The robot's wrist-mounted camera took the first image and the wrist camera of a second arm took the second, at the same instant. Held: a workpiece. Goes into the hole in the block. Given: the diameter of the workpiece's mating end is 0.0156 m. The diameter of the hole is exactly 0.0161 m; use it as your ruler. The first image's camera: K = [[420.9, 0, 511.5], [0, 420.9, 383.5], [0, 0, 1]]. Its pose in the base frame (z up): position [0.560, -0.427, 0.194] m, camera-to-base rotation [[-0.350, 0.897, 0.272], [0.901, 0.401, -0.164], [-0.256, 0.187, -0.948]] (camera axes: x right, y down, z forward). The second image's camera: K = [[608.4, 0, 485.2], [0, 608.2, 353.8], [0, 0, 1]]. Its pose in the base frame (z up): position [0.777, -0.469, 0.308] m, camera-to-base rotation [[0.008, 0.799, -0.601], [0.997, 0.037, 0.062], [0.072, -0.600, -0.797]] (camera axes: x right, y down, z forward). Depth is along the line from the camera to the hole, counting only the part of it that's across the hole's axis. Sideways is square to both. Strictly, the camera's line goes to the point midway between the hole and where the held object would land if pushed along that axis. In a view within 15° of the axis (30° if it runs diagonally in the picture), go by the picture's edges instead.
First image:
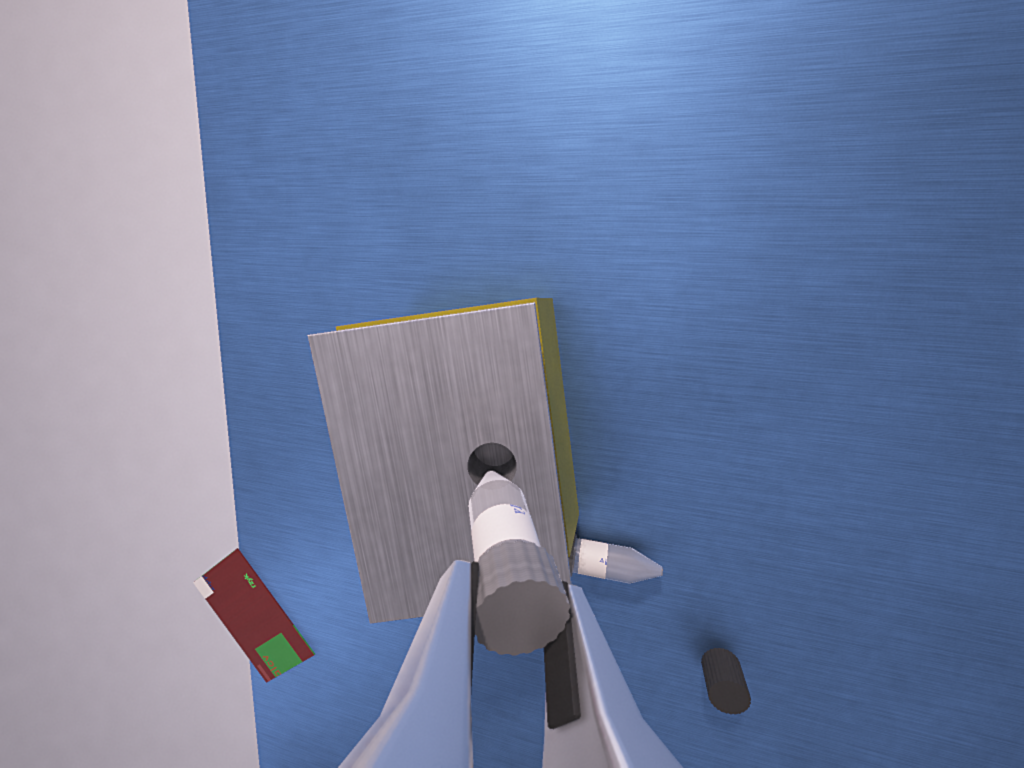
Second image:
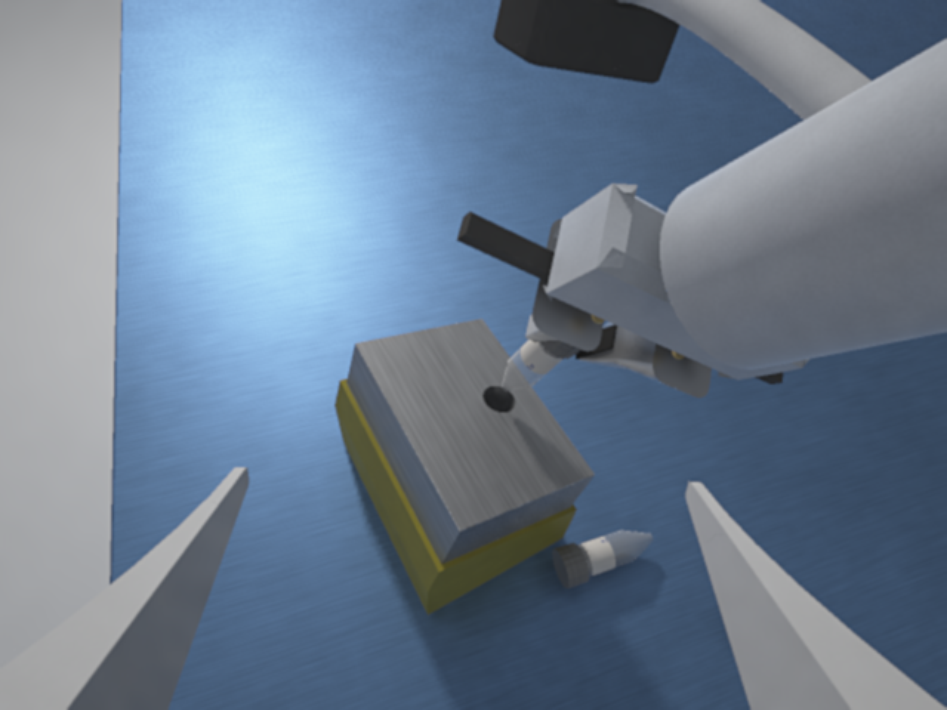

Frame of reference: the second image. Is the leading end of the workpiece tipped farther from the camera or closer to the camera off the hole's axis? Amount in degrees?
Farther, 1°
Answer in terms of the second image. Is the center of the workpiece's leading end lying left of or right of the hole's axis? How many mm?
0 mm
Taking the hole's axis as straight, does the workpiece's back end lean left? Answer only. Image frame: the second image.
No
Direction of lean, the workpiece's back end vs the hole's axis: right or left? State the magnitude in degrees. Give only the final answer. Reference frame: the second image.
Right, 14°
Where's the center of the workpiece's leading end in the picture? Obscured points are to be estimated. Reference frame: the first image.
(490, 476)
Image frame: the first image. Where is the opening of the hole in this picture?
(492, 466)
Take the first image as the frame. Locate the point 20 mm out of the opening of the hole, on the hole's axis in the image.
(488, 491)
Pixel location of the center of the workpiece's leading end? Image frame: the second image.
(505, 387)
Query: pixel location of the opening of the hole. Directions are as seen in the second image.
(499, 399)
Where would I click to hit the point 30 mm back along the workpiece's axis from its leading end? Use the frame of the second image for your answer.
(542, 352)
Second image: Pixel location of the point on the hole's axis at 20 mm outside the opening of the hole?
(513, 370)
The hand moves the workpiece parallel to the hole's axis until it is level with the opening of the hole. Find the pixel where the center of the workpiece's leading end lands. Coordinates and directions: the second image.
(499, 399)
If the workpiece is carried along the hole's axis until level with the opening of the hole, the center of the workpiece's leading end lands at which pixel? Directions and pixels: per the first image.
(492, 466)
